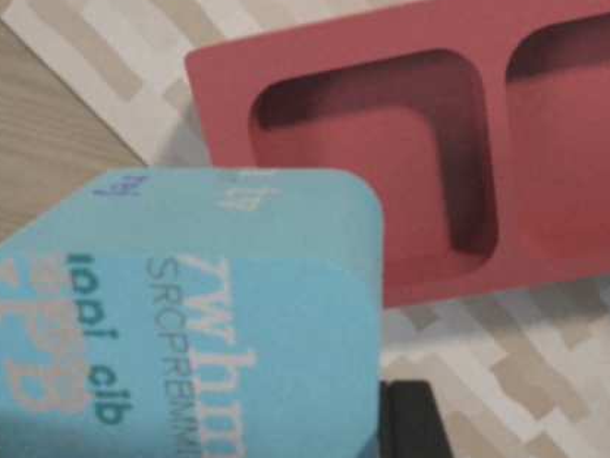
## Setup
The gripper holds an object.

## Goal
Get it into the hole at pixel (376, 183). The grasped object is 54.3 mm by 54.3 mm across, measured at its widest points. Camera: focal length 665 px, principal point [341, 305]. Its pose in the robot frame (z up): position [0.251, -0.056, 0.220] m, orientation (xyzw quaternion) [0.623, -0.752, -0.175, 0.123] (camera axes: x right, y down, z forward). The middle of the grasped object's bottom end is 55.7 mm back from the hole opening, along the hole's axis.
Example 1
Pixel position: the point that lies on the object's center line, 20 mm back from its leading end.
[214, 363]

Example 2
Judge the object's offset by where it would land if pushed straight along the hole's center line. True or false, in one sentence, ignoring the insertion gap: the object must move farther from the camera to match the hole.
False, it must not move farther from the camera.

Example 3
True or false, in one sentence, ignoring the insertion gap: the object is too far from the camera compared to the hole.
True, it is too far from the camera.

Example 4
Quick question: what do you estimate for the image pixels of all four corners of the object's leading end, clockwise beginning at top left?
[74, 167], [384, 169], [379, 429], [122, 420]

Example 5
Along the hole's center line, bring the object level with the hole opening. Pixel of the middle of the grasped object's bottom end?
[275, 220]

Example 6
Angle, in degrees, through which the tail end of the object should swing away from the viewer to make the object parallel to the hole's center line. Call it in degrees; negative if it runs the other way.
-2.1

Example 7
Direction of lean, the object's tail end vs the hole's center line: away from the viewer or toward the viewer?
away

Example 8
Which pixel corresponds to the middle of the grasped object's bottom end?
[239, 308]

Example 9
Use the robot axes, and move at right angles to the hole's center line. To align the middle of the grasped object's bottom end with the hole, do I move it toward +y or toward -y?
-y

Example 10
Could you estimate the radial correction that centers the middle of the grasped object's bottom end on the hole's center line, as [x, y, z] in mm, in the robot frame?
[4.8, -28.3, 0.0]

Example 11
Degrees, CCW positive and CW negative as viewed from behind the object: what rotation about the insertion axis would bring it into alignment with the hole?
10.6°

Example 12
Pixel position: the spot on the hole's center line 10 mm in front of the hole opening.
[377, 194]

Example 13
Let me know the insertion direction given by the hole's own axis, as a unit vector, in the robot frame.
[0.00, 0.00, -1.00]

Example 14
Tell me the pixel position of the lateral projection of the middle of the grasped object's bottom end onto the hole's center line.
[381, 260]
